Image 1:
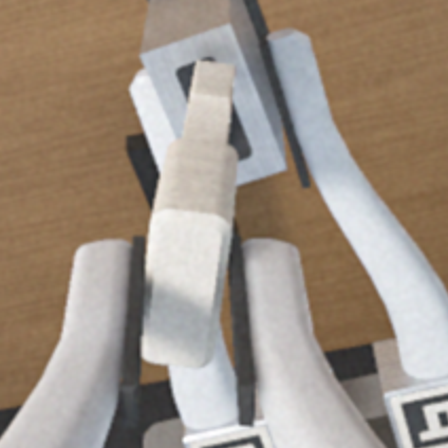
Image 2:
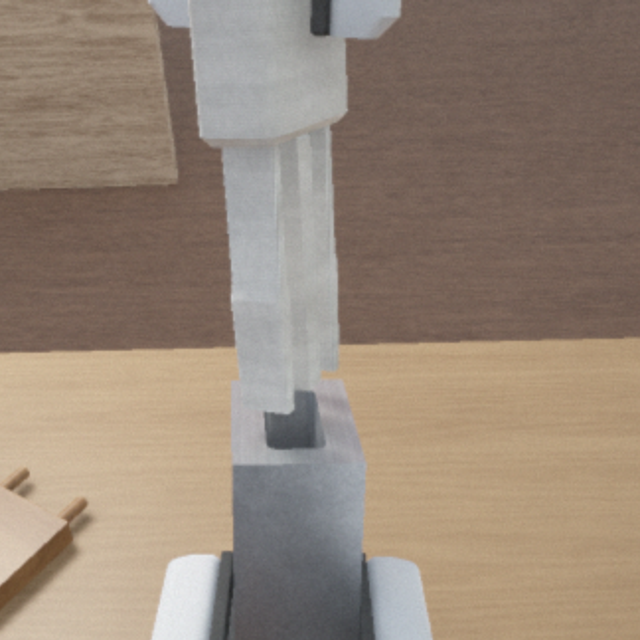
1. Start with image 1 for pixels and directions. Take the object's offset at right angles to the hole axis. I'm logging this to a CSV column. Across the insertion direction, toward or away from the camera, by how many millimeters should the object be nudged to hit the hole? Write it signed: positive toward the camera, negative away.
-1.9

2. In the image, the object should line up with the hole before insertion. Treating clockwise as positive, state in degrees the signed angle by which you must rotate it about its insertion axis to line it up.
-27°

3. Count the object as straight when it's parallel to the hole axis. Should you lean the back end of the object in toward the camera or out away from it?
toward

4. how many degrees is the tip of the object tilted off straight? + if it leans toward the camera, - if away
+2°

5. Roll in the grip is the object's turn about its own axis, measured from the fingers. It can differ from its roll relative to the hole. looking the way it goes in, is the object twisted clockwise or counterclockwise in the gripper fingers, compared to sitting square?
clockwise

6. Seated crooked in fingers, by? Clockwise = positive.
+6°

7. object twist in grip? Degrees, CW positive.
+6°

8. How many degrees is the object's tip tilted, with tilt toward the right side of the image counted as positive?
3°

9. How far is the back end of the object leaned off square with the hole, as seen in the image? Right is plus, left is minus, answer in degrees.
-3°

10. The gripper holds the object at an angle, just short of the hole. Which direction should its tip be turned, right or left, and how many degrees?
Left, 3 degrees

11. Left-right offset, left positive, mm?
0.6 mm

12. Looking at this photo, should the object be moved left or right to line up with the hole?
It should be moved right.
